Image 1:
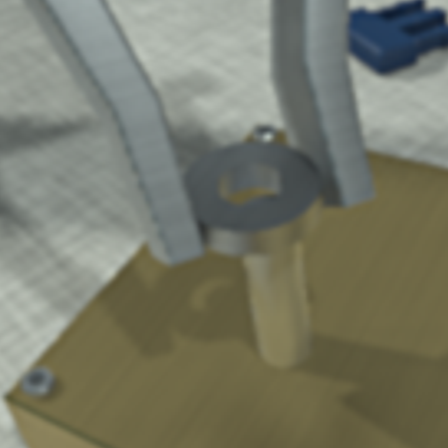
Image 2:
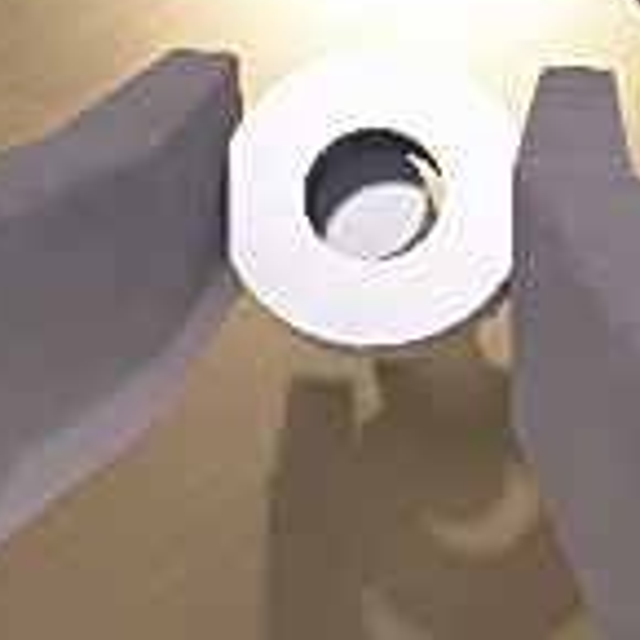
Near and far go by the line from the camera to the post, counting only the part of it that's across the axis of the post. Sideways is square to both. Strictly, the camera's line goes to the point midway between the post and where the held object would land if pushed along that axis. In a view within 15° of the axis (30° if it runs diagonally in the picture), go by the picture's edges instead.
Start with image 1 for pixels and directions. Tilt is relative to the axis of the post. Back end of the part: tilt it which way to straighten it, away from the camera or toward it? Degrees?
Away from the camera, 2.7°
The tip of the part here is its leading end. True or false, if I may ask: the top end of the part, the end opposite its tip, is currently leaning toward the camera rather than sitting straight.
True
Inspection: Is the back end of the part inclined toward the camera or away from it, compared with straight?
The back end is inclined 2.7° toward the camera.
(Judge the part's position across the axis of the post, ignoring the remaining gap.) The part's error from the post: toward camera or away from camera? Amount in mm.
Away from camera, 0.7 mm.
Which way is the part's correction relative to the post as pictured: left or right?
Right
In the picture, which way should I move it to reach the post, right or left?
right
